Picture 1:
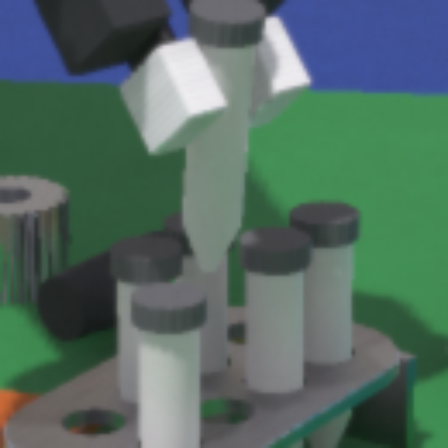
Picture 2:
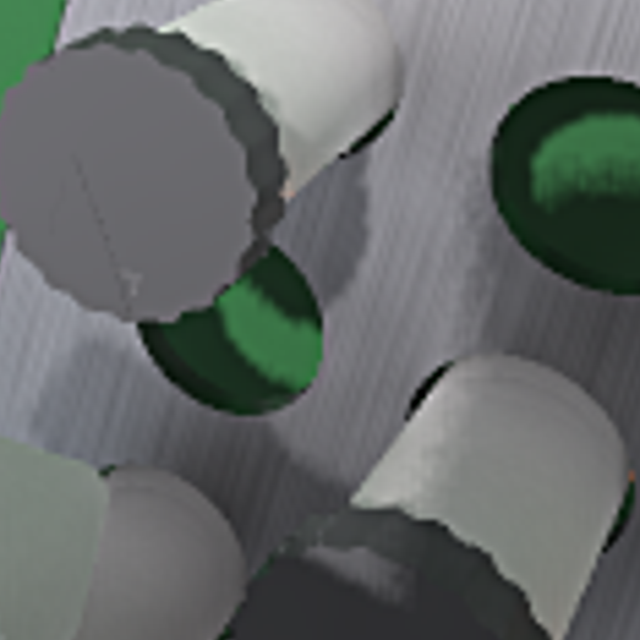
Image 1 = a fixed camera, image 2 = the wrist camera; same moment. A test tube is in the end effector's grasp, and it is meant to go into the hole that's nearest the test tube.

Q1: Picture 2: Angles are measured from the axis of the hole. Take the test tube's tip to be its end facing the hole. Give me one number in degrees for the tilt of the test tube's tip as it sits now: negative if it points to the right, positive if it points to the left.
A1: -6.1°
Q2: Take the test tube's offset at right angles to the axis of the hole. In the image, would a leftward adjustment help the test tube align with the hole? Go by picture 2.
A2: Yes
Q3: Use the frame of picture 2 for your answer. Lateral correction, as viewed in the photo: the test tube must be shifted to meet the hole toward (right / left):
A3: Left
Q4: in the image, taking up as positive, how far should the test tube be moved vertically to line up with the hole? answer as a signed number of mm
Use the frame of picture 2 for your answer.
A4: -0.9 mm
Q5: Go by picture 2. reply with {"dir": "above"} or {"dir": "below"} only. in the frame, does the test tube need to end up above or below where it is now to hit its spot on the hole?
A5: {"dir": "below"}
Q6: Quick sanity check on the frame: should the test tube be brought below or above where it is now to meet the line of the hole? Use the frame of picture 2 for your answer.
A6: Below
